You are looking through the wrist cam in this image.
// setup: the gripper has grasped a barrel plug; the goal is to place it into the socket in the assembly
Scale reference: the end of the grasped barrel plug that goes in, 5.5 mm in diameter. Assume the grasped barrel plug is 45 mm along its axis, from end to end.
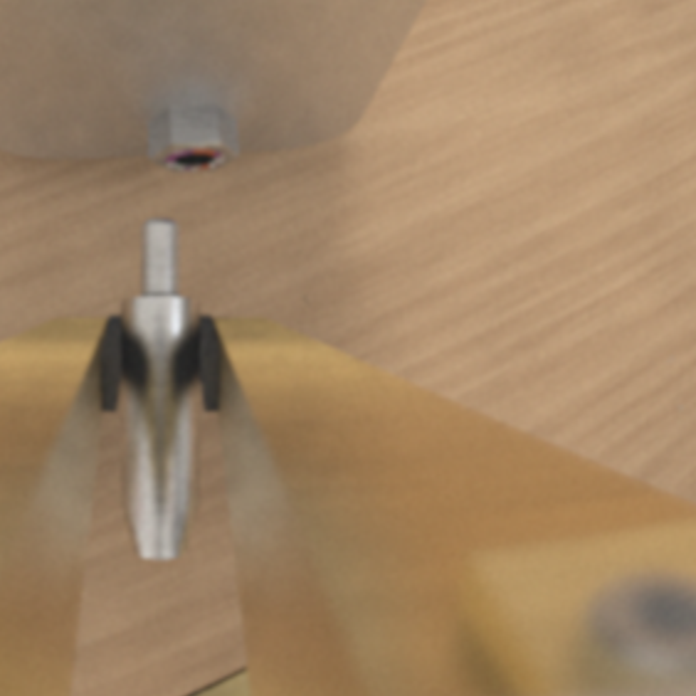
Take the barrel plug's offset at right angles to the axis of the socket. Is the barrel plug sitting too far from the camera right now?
No

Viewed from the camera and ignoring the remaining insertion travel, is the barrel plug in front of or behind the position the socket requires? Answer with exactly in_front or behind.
in_front

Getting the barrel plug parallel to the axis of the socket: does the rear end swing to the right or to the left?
Right

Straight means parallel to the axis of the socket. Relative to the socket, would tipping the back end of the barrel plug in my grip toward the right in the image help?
Yes

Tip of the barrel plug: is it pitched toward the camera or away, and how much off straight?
Toward, 5°

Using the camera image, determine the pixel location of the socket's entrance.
(194, 159)

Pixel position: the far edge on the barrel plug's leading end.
(160, 223)

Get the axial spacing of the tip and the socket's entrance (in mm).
10 mm

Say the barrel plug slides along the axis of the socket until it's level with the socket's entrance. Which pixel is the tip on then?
(157, 155)

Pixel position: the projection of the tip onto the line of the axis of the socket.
(198, 223)
